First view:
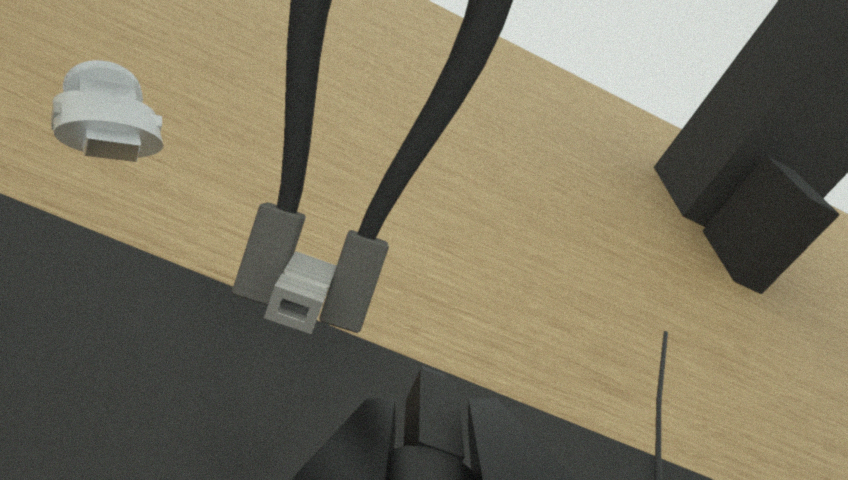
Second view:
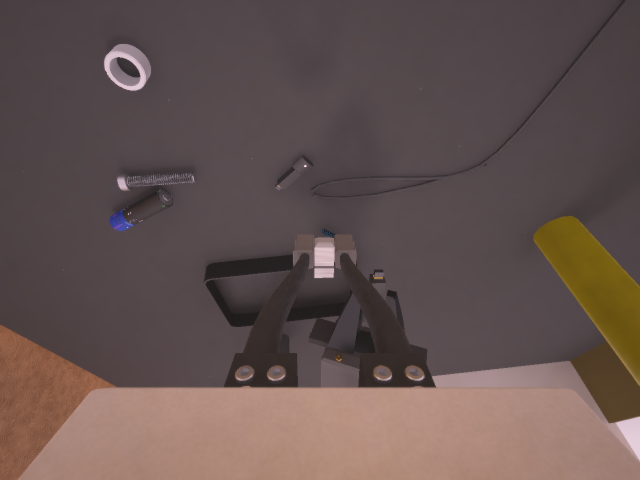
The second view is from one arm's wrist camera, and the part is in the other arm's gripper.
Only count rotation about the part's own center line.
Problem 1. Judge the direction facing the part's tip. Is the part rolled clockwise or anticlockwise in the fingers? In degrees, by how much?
anticlockwise, 23°
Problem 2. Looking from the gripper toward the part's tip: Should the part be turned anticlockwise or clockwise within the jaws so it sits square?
anticlockwise
